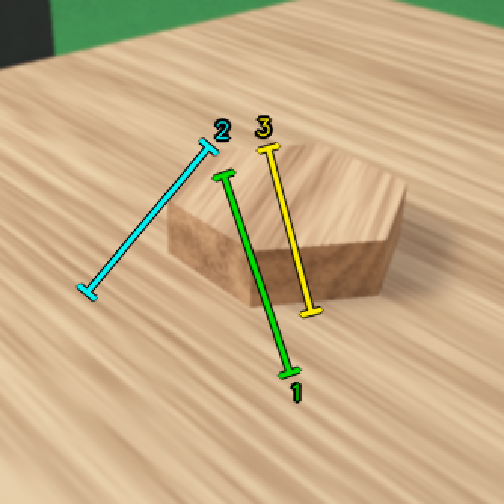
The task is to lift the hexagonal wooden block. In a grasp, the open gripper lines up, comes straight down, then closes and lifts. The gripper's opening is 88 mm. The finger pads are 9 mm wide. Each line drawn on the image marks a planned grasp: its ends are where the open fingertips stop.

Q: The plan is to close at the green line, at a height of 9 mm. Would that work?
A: No
